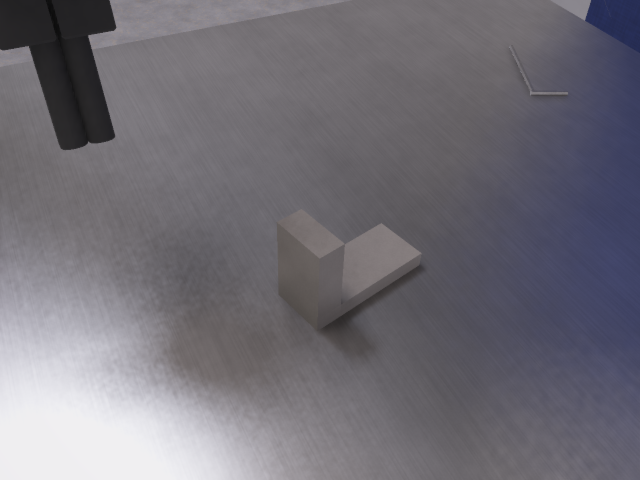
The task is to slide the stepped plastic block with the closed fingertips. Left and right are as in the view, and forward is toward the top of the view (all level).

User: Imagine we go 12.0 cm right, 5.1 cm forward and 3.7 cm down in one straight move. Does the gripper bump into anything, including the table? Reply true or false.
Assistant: false
